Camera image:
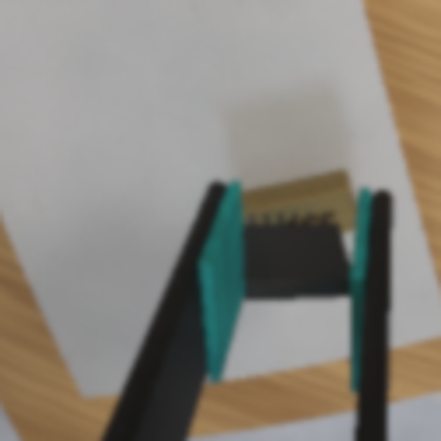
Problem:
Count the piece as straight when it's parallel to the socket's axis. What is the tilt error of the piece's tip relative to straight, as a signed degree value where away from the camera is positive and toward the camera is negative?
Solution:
+5°
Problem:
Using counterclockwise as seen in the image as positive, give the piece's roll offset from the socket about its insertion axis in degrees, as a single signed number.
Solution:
-14
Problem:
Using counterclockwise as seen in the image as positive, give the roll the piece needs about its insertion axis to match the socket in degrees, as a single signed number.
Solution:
14
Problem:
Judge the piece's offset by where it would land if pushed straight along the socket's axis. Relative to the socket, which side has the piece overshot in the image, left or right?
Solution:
Left
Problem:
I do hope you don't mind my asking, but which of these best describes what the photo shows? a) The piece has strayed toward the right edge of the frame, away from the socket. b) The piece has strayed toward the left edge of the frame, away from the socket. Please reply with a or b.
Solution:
b
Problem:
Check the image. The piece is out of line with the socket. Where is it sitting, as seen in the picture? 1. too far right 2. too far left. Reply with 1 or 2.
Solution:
2
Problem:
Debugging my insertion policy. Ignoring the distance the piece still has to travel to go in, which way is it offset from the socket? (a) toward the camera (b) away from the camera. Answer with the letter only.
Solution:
a
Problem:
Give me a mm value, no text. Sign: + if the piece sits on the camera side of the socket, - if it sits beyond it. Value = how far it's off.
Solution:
5.9
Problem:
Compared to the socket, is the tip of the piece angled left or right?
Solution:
Left.
